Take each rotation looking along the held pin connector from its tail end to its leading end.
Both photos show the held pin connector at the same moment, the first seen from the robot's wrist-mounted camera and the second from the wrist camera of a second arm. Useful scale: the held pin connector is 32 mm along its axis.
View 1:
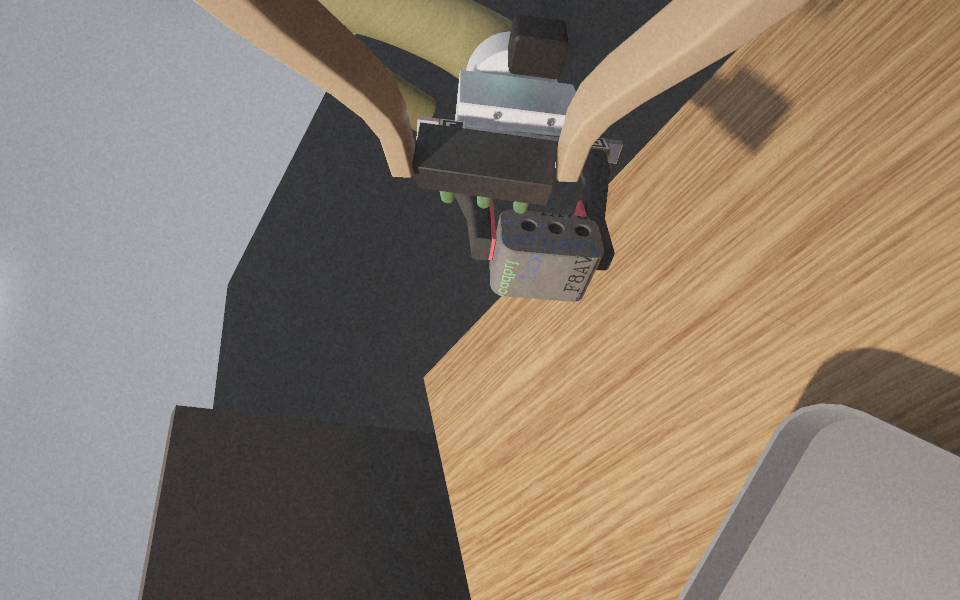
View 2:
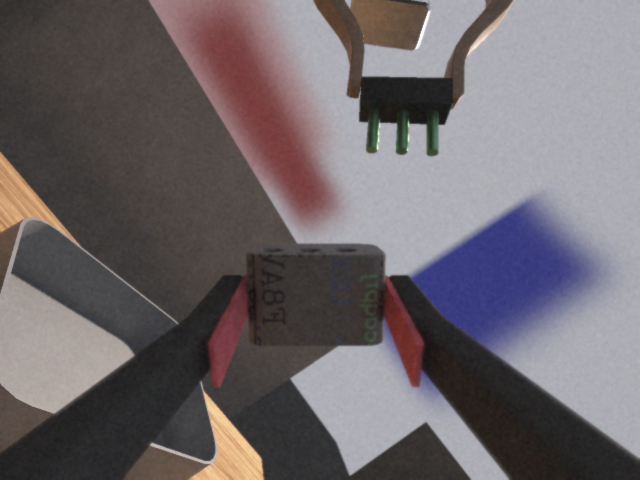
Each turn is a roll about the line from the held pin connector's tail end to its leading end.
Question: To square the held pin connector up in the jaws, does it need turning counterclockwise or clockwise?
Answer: counterclockwise
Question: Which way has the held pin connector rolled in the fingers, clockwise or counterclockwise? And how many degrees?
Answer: 7° clockwise
